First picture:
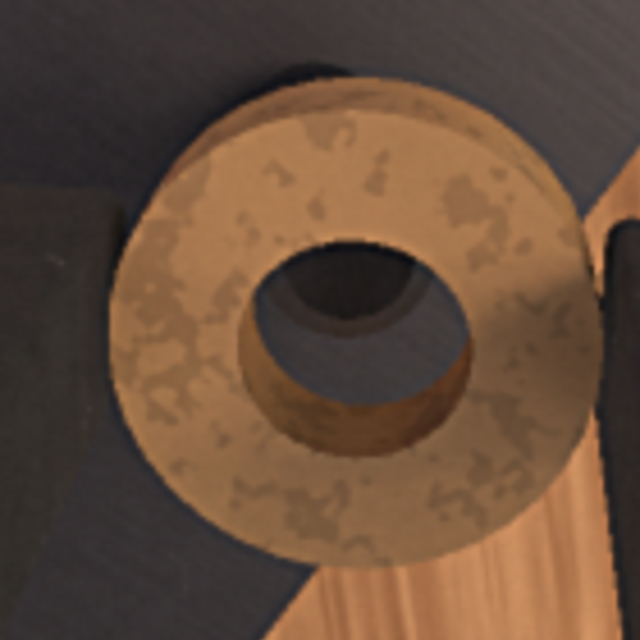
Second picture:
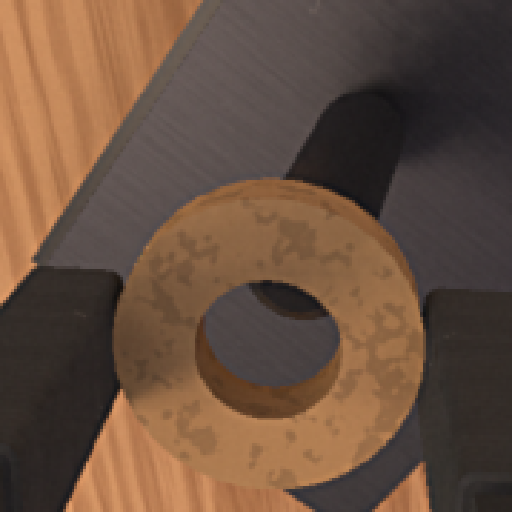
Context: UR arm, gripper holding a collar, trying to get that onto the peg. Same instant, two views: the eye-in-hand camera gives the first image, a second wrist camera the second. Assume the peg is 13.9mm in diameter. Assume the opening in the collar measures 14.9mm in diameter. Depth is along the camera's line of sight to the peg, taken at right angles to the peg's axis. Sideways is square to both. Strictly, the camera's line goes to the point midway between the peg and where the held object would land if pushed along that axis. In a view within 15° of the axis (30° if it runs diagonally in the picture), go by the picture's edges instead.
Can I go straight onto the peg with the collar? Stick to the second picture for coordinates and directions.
Not yet. Swing the collar's back end 5 degrees left and 9 degrees farther from the camera, pivoting on its leading end. Then slide it straight on.
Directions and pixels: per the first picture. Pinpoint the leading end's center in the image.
x=363, y=304
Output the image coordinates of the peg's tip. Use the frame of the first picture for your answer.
x=349, y=255
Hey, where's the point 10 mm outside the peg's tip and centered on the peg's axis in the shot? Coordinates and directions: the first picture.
x=358, y=289
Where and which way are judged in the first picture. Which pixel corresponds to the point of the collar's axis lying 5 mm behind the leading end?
x=358, y=332
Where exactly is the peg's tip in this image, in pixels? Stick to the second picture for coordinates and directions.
x=297, y=274
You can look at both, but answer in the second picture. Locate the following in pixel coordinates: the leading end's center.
x=273, y=323
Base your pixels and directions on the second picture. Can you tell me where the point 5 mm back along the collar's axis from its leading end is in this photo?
x=270, y=339
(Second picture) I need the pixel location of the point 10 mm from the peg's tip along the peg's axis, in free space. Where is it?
x=280, y=310
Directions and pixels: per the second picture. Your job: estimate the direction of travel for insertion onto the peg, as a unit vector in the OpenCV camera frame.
[0.18, -0.48, 0.86]
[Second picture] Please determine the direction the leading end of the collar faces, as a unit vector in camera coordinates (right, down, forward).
[0.04, -0.39, 0.92]
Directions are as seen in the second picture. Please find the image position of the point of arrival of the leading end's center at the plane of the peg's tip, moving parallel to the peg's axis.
x=296, y=272
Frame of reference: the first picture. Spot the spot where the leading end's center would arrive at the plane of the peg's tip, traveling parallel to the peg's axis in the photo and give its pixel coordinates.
x=349, y=257
